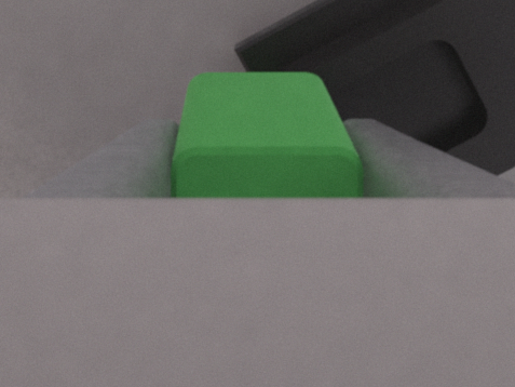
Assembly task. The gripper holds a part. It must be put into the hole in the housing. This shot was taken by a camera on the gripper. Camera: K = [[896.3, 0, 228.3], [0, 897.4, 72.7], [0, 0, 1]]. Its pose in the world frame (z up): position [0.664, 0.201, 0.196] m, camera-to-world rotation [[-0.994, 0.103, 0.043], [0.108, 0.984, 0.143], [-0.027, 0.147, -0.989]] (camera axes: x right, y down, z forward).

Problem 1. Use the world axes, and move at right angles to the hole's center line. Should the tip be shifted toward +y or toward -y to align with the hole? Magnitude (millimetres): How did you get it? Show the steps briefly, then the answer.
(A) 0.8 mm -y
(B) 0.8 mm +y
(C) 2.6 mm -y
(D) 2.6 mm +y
Move to the right ≈ 28.1 mm, along [-0.99, 0.11, 0.00]
Move toward the bottom of the picture ≈ -0.5 mm, along [0.11, 0.99, 0.00]
y: 28.1 × 0.11 + -0.5 × 0.99 = 2.6 mm
Answer: D

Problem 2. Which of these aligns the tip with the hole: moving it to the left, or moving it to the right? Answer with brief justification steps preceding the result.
Tip at (255, 123), hole at (408, 111)
Gap along the axis ≈ 8.4 mm
Pushed straight in, it lands at (255, 113)
Its miss has a component of 153.1 px to the left
Scale that way ≈ 5.45 px/mm
Offset = 153.1 / 5.45 = 28.1 mm
Answer: Right

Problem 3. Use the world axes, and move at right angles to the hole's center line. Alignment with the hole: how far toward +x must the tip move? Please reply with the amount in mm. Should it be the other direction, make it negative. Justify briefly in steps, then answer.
Move to the right ≈ 28.1 mm, along [-0.99, 0.11, 0.00]
Move toward the bottom of the picture ≈ -0.5 mm, along [0.11, 0.99, 0.00]
x: 28.1 × -0.99 + -0.5 × 0.11 = -27.9 mm
Answer: -27.9

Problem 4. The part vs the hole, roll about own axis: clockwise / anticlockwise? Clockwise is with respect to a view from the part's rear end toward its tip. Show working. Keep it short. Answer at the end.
Across its tip, its midline runs from (192, 123) to (319, 123)
Matched to the hole, that would run from (200, 152) to (312, 93)
So it's rolled about 29° clockwise
Answer: Clockwise

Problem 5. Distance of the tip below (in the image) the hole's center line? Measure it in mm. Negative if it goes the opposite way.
+0.5

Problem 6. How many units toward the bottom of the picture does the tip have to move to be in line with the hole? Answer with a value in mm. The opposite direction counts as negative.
-0.5

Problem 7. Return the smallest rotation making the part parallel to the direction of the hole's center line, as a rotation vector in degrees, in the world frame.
[3, 1, 0]

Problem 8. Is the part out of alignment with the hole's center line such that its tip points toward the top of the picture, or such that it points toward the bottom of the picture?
Up

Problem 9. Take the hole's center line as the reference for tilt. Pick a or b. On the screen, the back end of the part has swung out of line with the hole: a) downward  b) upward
a

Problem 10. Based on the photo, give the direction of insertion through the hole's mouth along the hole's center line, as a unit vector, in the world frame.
[0.00, 0.00, -1.00]

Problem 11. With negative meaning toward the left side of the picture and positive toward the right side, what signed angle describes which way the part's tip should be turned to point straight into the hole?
+2°

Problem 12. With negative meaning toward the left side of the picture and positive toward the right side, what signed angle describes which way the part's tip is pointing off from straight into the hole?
-2°
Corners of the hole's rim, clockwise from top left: (322, 97), (446, 31), (495, 126), (372, 189)
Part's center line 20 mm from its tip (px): (259, 156)
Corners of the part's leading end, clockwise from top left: (191, 76), (320, 76), (318, 169), (192, 169)
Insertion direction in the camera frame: [0.03, -0.15, 0.99]
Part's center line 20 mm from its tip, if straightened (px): (256, 149)
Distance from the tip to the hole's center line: 28.1 mm
